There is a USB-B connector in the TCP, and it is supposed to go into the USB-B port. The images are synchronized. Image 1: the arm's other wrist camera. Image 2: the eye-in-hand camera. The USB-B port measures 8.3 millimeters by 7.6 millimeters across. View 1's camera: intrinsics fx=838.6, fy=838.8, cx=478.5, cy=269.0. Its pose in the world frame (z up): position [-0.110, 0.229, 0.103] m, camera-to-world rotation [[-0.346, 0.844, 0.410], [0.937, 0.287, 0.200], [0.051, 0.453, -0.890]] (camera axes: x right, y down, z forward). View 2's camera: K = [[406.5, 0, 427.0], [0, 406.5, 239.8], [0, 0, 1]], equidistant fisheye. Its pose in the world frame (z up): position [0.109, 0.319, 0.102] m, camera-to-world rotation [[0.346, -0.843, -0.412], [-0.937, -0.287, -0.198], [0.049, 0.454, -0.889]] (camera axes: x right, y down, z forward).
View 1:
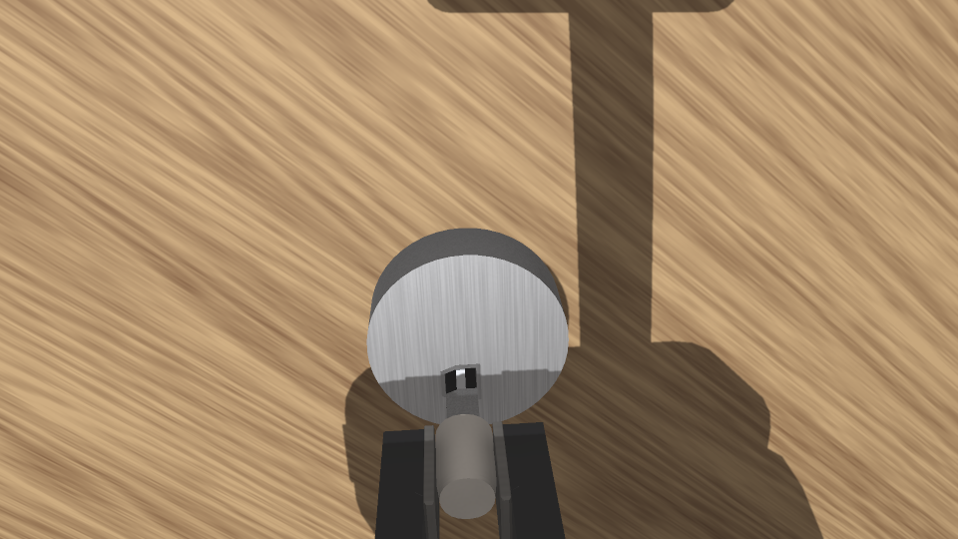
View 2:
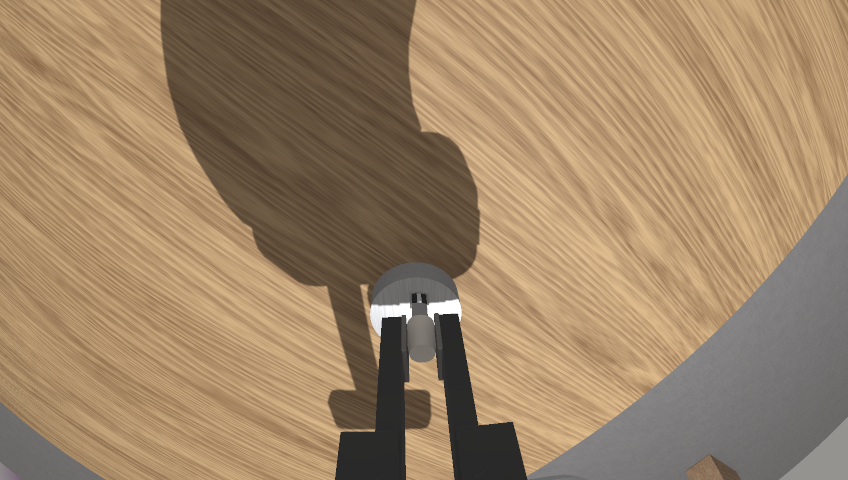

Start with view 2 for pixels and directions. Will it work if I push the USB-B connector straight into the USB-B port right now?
Yes. It's lined up and straight, so push it straight in.
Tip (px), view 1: (462, 402)
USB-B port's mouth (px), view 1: (461, 382)
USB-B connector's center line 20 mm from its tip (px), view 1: (465, 458)
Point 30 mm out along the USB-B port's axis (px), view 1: (465, 464)
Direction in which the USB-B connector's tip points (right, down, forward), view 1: [-0.05, -0.45, 0.89]
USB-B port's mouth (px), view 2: (419, 299)
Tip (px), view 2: (419, 308)
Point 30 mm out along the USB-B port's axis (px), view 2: (421, 338)
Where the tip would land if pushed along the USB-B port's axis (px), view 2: (419, 299)
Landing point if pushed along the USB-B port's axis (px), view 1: (461, 383)
